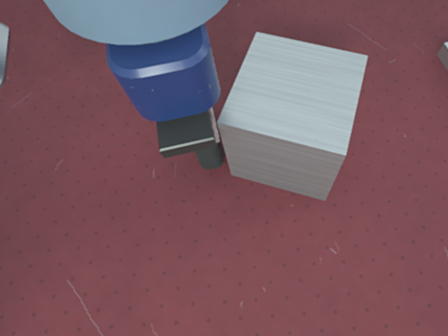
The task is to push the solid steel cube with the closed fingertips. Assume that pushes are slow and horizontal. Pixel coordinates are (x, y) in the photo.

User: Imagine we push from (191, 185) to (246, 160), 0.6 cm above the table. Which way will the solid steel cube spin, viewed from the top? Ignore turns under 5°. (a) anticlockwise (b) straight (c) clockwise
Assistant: b
